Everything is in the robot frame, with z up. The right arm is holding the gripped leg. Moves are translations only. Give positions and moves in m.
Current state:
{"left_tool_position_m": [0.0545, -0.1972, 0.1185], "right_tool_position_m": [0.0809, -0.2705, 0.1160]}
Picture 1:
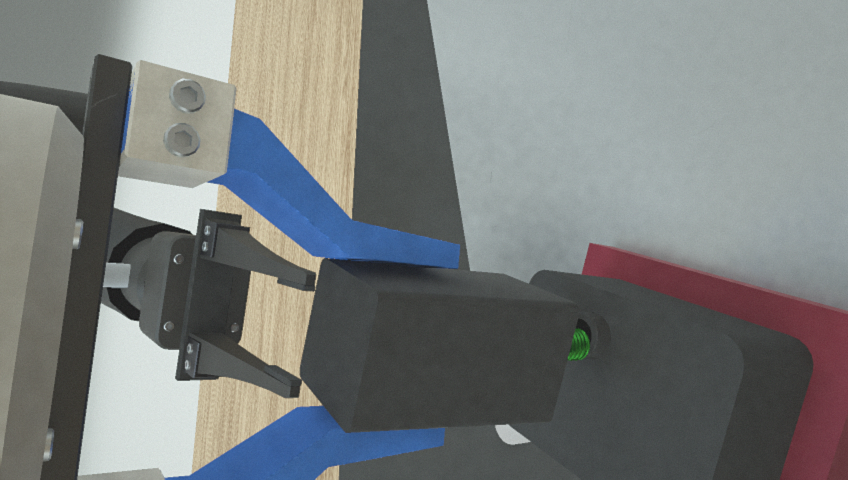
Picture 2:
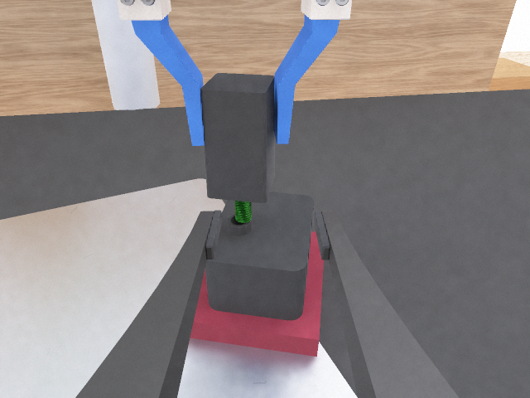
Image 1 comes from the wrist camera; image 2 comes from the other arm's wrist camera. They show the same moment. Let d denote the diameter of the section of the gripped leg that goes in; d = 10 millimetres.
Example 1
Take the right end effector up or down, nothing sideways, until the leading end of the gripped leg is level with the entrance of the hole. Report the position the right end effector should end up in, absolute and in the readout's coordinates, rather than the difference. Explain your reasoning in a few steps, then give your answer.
Now at [0.0809, -0.2705, 0.1160]
Move by [0.0000, 0.0000, -0.0005]
x: 0.0809 + 0.0000 = 0.0809
y: -0.2705 + 0.0000 = -0.2705
z: 0.1160 - 0.0005 = 0.1155
Answer: [0.0809, -0.2705, 0.1155]
